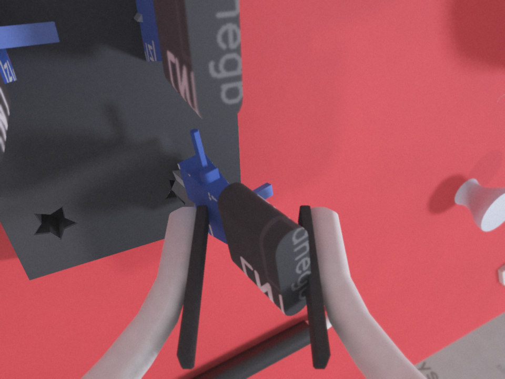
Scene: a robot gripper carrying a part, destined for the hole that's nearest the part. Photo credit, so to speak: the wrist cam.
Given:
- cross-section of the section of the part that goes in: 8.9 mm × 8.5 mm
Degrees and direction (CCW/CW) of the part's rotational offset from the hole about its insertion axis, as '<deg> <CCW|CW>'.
7.5 CCW
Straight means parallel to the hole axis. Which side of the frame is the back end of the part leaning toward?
Right
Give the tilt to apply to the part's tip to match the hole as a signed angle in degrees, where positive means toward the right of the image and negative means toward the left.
+10.2°
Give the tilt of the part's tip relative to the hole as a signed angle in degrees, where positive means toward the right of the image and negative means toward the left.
-10.2°
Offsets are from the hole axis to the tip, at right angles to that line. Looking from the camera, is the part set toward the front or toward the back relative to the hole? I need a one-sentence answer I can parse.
It is set toward the front.
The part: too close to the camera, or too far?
Too close
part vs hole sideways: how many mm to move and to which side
2.3 mm, left
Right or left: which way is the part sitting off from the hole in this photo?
right
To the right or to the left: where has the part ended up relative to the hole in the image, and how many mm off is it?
To the right, 2.3 mm
